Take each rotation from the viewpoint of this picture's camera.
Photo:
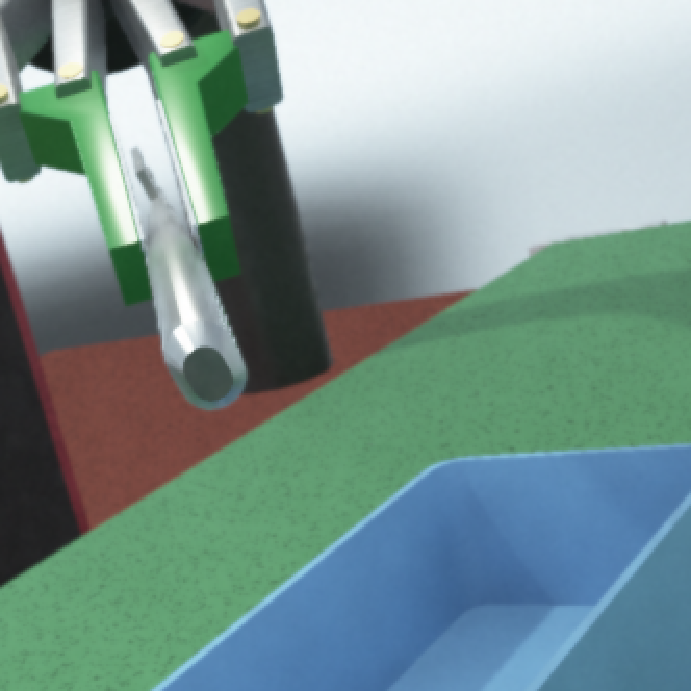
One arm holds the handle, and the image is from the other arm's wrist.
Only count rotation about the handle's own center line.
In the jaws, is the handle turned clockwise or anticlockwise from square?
Anticlockwise
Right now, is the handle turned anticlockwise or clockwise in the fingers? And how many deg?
15° anticlockwise
